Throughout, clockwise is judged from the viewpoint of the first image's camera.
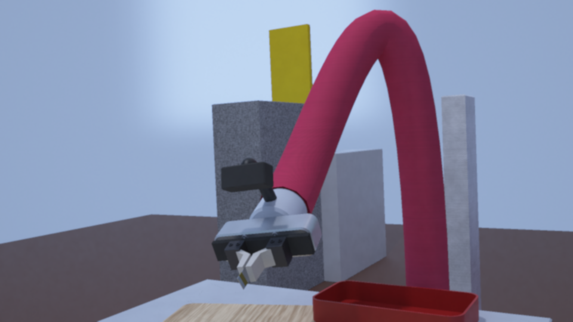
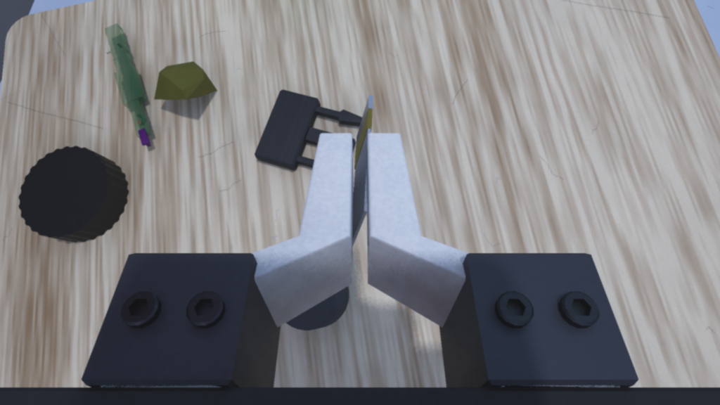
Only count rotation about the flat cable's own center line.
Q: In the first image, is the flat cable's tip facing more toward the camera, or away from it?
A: Toward

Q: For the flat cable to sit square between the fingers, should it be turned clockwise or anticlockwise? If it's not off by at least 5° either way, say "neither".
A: Clockwise
